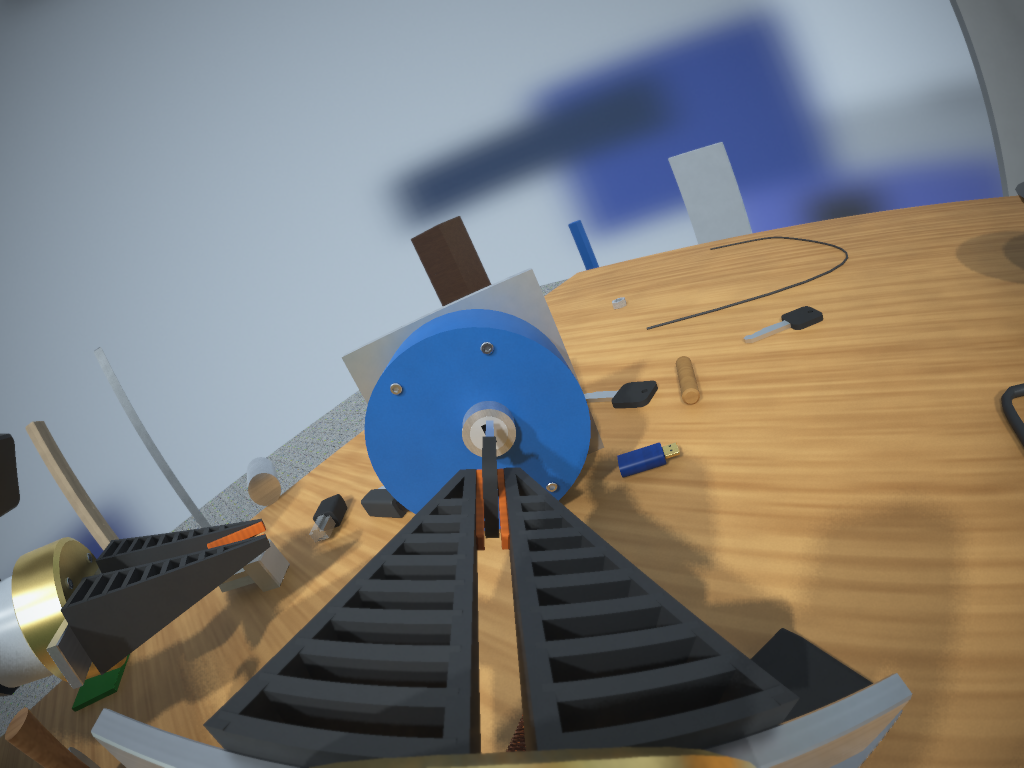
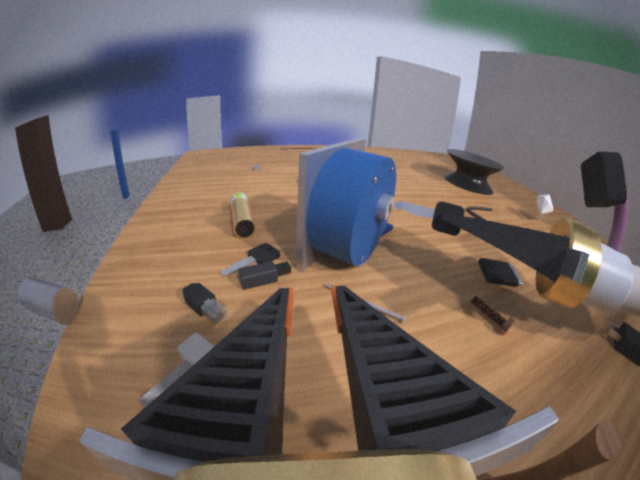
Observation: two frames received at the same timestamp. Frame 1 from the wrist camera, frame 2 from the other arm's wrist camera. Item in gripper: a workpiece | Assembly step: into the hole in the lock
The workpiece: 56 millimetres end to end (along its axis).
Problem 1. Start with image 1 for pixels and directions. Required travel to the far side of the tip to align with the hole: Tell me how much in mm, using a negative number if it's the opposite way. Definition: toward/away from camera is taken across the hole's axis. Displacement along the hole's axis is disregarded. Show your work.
Image 1: tip at (490, 428), hole at (489, 434)
Image 2: tip at (395, 205), hole at (389, 208)
Let g be the gap along the axis, d the offset away from image 1's camera, and s the offset to the right in image 1
s ≈ 0.5 mm
In image 1 it looks -2.0 mm out along the axis: 0.44 g + 0.9 d = -2.0
In image 2 it looks 3.5 mm out along the axis: 0.97 g + 0.01 d + 0.24 s = 3.5
Solving: g = 3.5 mm, d = -3.9 mm
So: 3.9
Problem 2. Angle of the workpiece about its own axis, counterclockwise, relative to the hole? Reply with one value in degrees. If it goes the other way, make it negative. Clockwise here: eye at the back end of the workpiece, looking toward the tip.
-22
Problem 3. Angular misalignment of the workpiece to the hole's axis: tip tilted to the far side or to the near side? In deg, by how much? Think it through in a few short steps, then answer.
Tip at (490, 428)
50 mm back along its center line: (490, 496)
If it were straight, that would be at (494, 507)
The difference has a component of 11.0 px to the near side
At about 3.07 px/mm, that's 11.0 / 3.07 = 3.6 mm
Its back end leans asin(3.6 / 50) = 4° that way, so its tip points to the far side
So: Far side, 4°
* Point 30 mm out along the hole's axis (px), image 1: (491, 475)
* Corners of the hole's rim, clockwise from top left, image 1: (480, 426), (487, 423), (497, 441), (490, 444)
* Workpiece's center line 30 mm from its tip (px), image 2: (430, 214)
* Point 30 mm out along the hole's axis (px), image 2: (424, 220)
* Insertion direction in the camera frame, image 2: [-0.84, -0.33, 0.43]
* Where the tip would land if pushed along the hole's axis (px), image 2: (391, 203)
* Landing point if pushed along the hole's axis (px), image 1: (489, 424)
